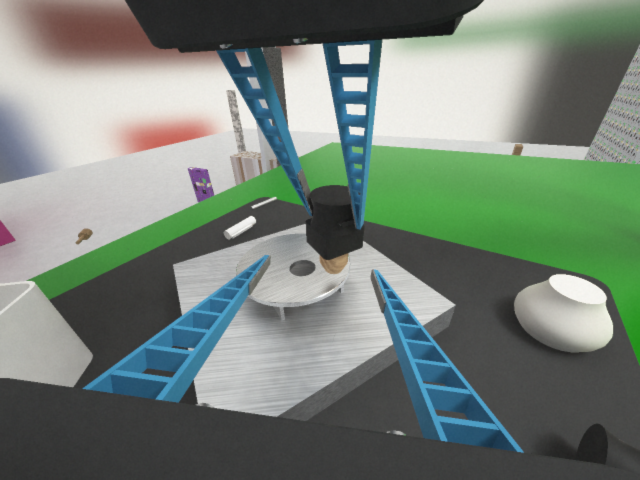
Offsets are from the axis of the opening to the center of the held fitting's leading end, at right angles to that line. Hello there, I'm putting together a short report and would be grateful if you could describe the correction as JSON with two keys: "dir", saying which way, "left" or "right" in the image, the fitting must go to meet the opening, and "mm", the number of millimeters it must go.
{"dir": "left", "mm": 26.0}

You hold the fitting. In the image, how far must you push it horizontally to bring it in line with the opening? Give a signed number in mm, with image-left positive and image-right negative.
+26.0 mm

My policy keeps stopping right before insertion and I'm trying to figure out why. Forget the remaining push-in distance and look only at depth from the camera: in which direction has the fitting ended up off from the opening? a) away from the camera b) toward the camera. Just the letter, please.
b

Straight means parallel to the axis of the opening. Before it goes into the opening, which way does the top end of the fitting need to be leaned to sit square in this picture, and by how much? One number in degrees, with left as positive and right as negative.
2°

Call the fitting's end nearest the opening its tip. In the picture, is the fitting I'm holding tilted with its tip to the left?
Yes
